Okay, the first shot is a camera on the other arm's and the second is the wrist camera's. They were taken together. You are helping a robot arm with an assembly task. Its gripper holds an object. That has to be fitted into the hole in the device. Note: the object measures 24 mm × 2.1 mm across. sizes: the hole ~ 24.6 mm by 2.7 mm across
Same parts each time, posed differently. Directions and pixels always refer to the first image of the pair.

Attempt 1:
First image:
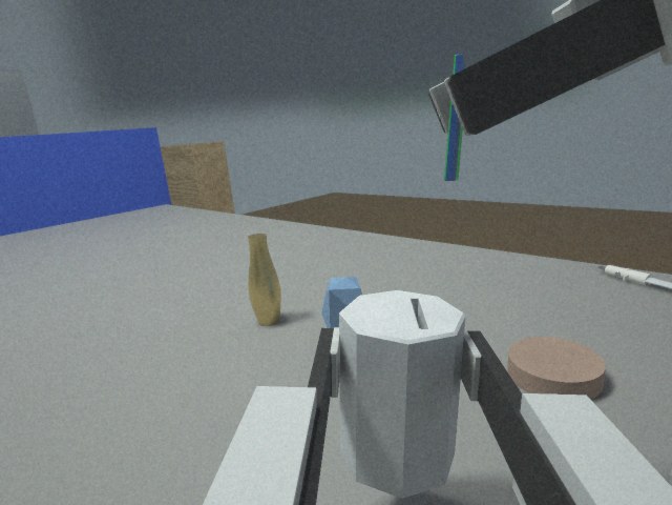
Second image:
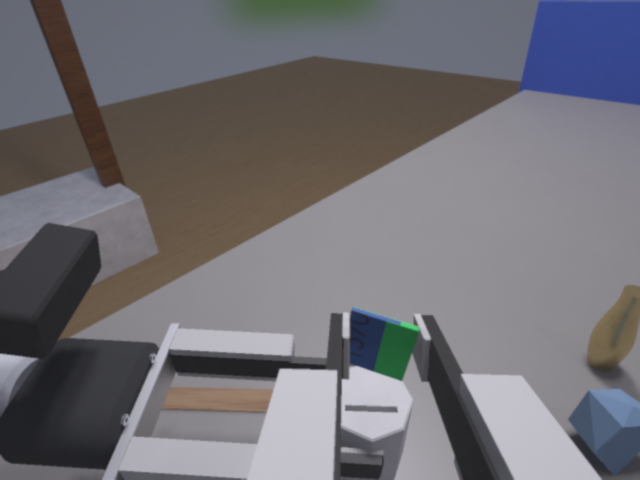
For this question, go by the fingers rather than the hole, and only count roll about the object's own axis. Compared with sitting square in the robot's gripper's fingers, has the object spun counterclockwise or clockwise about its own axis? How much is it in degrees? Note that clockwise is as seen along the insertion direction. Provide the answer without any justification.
clockwise, 17°
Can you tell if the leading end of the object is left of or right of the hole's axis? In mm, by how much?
right, 8 mm
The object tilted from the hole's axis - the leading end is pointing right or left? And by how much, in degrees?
left, 1°
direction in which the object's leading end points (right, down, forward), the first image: [-0.04, 0.98, 0.19]

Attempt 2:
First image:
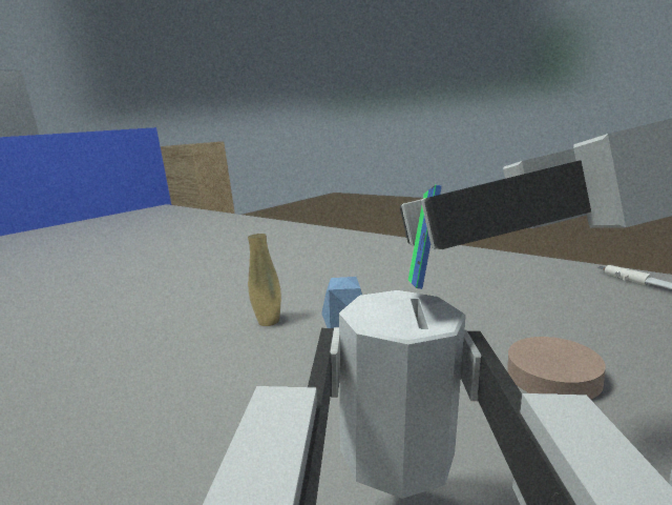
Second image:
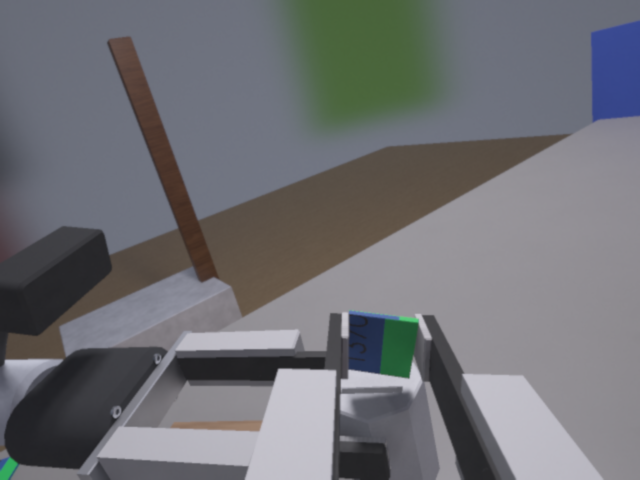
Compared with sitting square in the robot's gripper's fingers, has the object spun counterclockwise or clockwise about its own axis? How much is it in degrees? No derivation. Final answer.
clockwise, 8°
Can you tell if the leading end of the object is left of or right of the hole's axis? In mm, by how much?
left, 2 mm
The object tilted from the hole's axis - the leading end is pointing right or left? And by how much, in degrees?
left, 8°
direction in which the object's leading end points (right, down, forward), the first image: [-0.18, 0.98, 0.04]

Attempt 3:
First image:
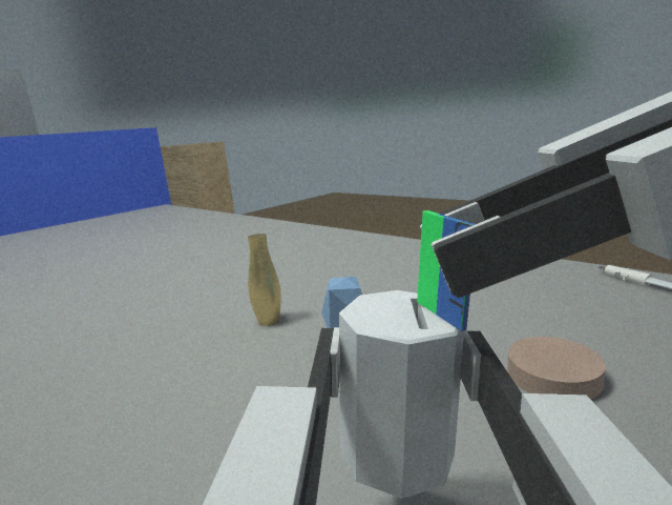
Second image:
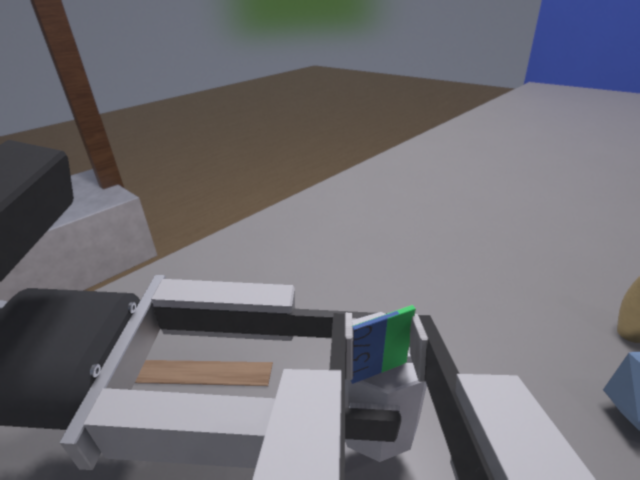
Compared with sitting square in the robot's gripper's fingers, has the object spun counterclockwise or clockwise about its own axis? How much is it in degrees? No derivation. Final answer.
counterclockwise, 25°
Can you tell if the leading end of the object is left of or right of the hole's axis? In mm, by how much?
right, 7 mm
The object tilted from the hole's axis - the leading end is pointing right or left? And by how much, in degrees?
left, 1°
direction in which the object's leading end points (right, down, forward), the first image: [-0.01, 0.96, 0.27]
